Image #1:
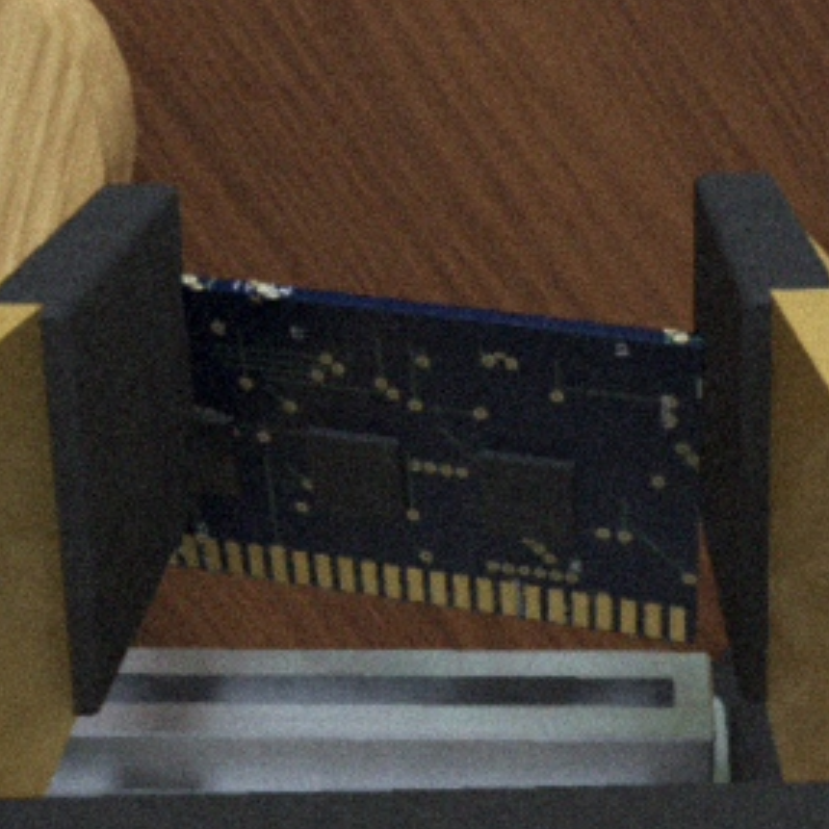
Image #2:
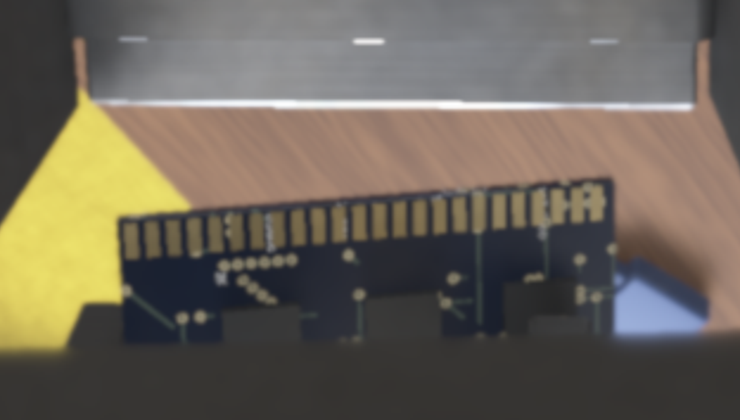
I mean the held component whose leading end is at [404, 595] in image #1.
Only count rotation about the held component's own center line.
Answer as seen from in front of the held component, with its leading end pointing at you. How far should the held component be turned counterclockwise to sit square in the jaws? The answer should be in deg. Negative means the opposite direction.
-14

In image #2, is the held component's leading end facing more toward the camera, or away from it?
Toward
